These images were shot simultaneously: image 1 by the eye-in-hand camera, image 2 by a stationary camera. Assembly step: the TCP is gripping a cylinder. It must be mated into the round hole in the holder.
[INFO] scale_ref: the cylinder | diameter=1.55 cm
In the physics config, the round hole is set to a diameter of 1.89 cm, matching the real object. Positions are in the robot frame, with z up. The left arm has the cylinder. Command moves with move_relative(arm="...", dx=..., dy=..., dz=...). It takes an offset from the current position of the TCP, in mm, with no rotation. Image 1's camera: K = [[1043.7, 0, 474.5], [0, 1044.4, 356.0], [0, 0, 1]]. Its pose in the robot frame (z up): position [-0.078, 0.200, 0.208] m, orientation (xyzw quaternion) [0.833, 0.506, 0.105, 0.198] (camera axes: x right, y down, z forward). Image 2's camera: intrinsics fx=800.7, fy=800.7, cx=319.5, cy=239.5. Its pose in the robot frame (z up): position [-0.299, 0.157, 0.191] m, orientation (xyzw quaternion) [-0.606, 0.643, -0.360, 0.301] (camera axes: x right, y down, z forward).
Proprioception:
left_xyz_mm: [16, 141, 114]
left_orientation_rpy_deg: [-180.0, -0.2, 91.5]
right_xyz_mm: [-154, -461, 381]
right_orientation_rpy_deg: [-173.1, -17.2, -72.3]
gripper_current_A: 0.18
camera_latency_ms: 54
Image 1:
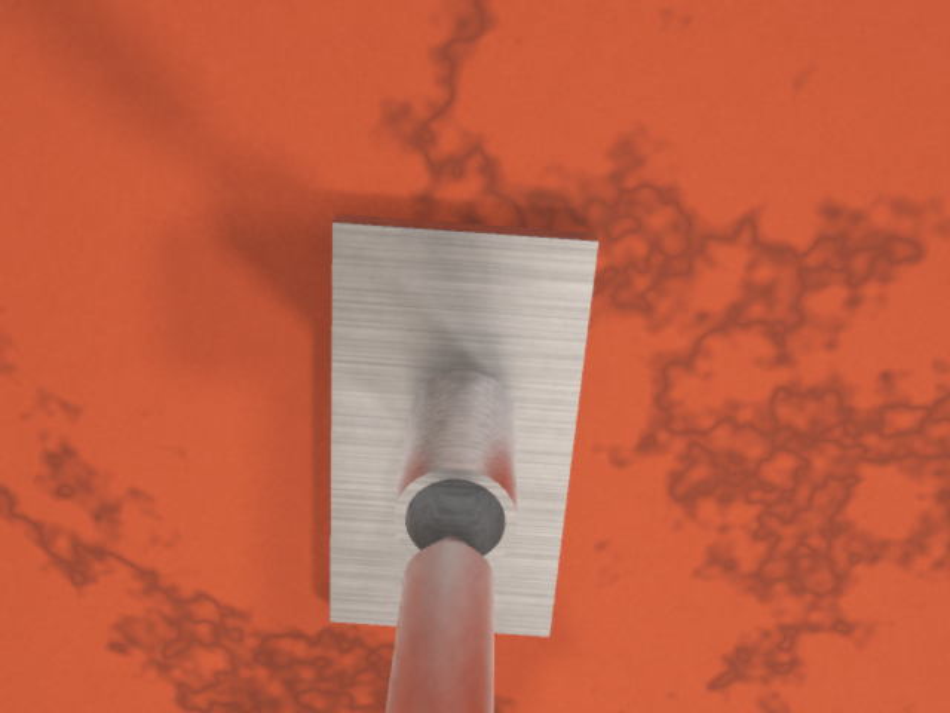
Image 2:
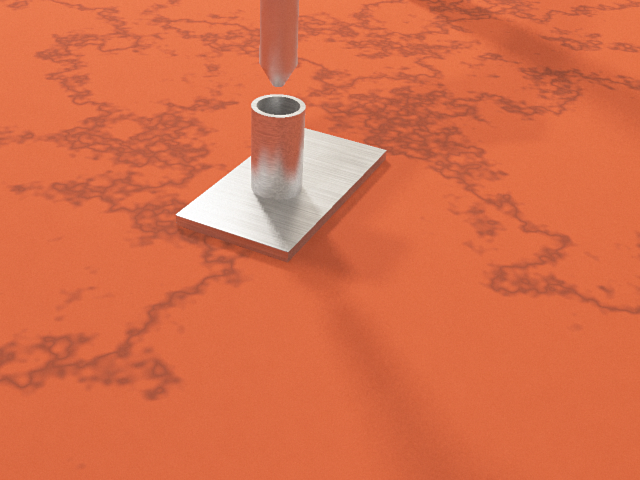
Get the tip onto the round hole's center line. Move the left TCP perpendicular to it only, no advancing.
move_relative(arm="left", dx=1, dy=0, dz=0)
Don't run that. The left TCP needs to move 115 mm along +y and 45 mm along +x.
move_relative(arm="left", dx=45, dy=115, dz=0)
